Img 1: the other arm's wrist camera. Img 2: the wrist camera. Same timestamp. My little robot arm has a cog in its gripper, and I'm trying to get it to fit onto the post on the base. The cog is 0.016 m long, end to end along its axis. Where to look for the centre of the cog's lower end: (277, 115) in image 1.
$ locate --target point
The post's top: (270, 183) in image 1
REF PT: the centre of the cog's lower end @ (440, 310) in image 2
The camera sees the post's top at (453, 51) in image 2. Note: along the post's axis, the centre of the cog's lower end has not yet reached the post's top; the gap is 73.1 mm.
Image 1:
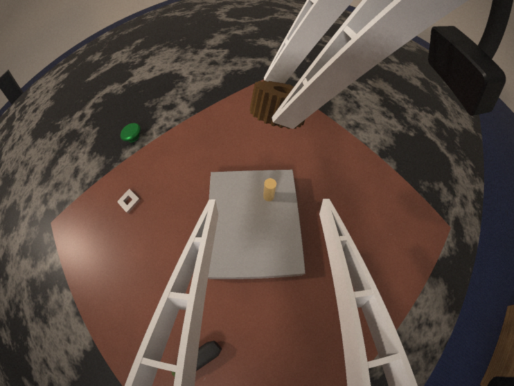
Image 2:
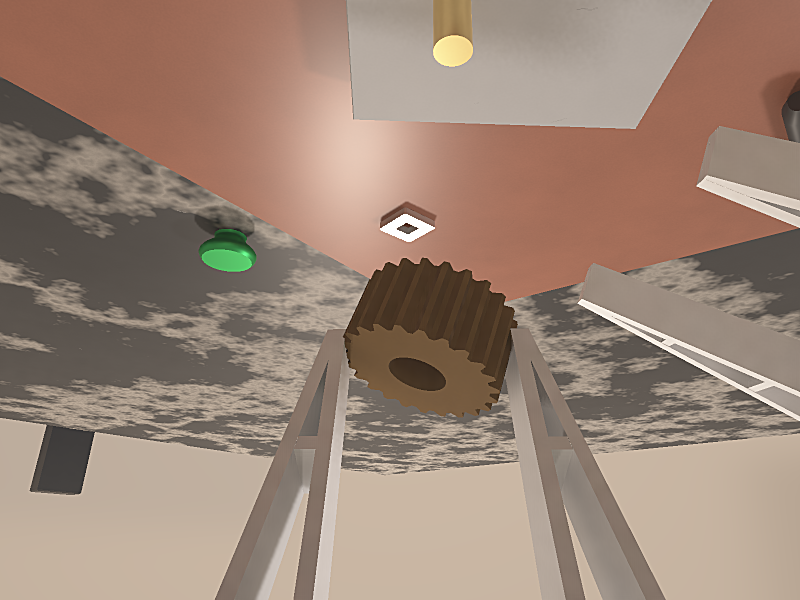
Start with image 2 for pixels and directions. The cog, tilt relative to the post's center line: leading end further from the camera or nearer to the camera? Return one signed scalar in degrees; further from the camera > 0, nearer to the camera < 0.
+13

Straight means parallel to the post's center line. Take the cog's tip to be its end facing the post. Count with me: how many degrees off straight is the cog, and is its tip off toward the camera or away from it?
13 degrees, away from the camera.

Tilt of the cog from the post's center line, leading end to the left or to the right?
right

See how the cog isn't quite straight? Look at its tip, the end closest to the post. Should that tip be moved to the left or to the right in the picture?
Left
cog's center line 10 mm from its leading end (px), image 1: (281, 99)
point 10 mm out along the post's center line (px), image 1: (271, 177)
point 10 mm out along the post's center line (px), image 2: (453, 80)
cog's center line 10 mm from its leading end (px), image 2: (426, 348)
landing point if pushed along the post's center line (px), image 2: (438, 51)
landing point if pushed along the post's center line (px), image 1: (269, 179)
